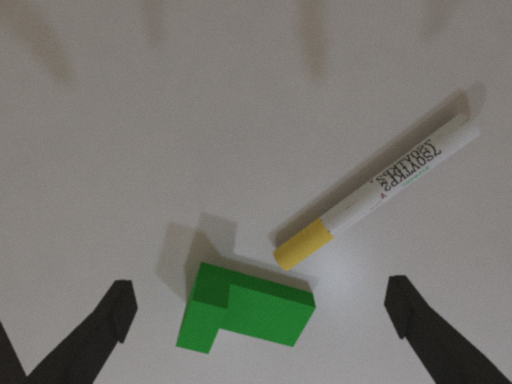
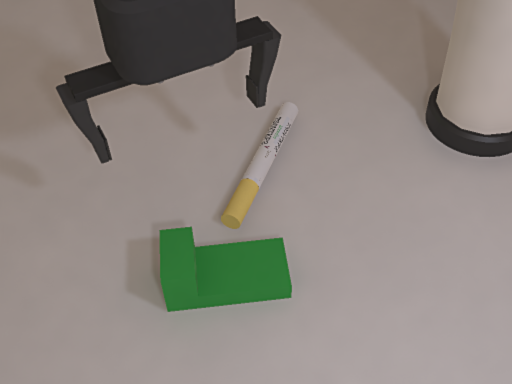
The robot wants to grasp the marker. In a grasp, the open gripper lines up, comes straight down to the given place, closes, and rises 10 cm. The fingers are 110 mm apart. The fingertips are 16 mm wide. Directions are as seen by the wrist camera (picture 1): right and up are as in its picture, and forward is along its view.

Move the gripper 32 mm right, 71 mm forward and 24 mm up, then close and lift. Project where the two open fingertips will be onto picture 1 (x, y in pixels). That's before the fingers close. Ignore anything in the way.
(223, 224) and (392, 221)

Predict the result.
It's held firmly, and lifts cleanly.

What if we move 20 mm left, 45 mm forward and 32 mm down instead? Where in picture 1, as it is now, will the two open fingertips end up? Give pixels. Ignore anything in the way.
(128, 326) and (320, 323)

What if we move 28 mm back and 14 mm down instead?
(106, 358) and (416, 353)

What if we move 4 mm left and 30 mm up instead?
(127, 226) and (377, 221)

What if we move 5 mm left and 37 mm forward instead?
(150, 273) and (351, 270)

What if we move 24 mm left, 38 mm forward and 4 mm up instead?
(117, 266) and (316, 263)

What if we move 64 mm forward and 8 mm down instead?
(172, 275) and (346, 272)

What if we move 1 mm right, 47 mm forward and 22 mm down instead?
(166, 308) and (356, 304)

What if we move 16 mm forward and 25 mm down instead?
(147, 335) and (373, 331)
